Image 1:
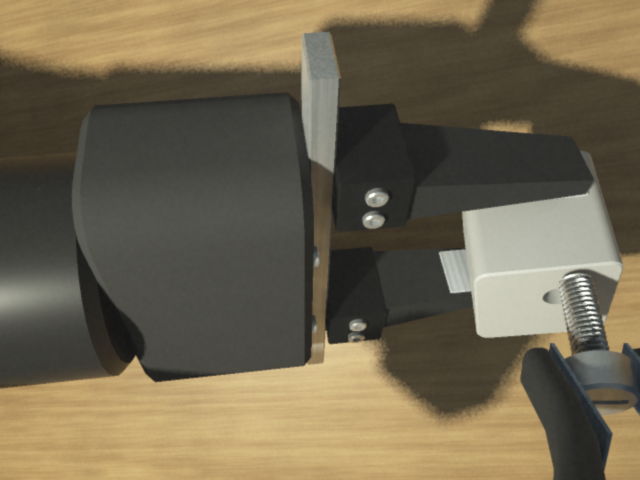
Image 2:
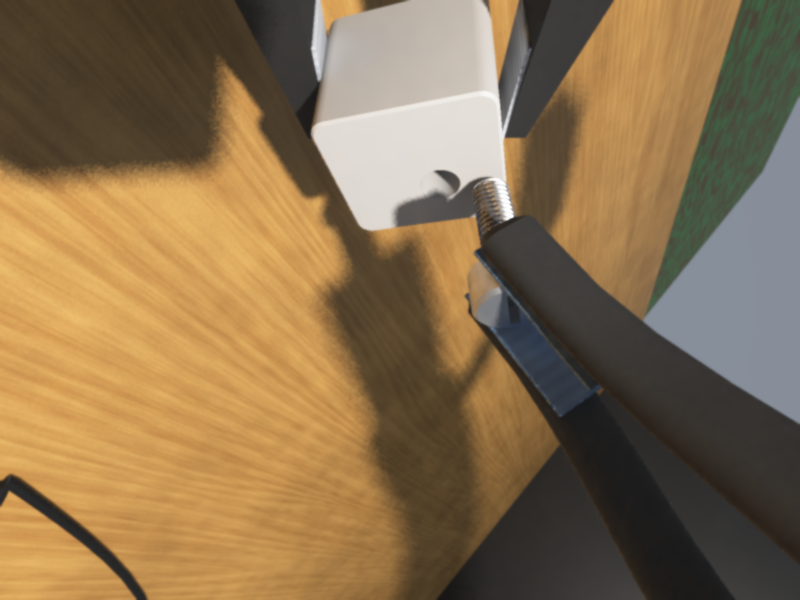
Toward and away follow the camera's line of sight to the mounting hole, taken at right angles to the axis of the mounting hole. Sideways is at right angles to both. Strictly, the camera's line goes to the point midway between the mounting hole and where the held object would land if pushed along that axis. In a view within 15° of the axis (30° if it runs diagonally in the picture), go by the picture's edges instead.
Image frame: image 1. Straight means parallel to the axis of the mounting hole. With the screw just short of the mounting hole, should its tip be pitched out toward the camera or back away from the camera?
Out toward the camera
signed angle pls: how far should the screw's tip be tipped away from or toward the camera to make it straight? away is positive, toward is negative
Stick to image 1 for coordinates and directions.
-6°
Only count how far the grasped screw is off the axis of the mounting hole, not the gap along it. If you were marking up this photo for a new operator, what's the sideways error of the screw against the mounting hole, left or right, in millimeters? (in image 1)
Right, 4.0 mm
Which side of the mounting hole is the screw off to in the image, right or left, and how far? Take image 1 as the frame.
Right, 4.0 mm
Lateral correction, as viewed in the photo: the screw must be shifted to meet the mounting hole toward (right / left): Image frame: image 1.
Left
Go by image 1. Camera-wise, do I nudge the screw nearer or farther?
farther
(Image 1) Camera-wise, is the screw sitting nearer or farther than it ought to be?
nearer
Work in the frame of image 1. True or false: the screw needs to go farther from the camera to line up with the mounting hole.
True
